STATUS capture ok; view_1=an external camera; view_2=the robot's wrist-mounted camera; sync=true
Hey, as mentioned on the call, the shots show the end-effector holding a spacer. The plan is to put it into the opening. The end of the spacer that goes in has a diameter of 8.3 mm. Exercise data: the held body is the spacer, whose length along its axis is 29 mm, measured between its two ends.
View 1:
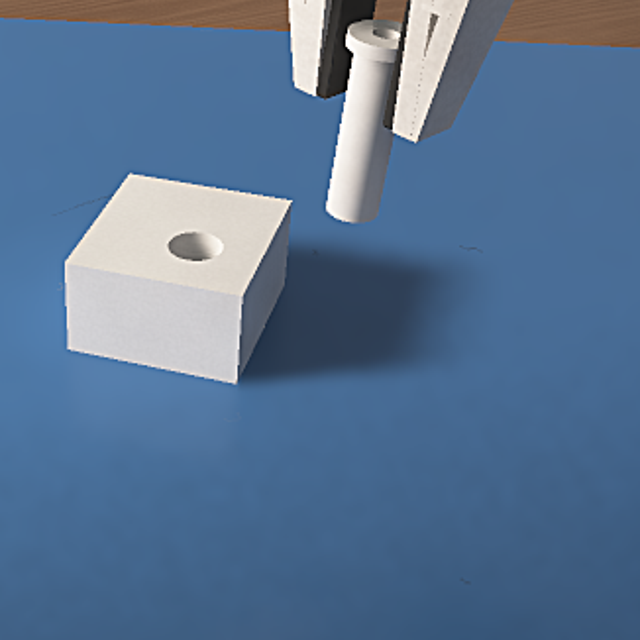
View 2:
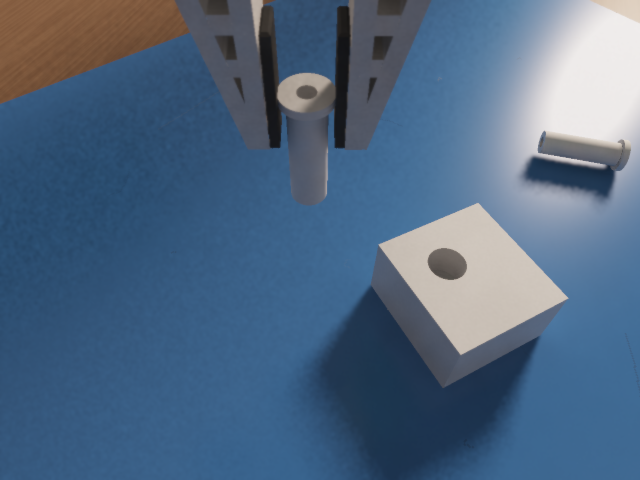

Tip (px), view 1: [352, 210]
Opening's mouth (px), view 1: [195, 246]
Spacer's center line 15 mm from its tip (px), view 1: [369, 121]
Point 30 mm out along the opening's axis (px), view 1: [200, 95]
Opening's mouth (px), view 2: [447, 263]
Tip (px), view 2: [309, 191]
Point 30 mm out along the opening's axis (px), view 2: [477, 184]
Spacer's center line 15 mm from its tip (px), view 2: [307, 144]
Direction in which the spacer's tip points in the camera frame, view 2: [0.00, 0.57, 0.82]
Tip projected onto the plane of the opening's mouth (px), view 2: [307, 253]
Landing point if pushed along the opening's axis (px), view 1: [336, 333]
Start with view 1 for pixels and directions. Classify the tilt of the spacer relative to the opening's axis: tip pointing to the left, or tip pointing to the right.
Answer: Left
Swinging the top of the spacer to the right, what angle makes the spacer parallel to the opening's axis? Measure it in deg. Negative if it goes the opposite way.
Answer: -3.6
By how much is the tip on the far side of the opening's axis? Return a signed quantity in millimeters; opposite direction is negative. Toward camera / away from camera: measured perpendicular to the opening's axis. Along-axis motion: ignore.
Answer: -25.9
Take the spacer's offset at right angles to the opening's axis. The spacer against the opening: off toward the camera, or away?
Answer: toward the camera
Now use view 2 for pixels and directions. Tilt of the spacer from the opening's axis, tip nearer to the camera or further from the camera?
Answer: Further
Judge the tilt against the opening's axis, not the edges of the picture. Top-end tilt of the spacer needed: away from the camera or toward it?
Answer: The top end needs tilting 3.7° away from the camera.
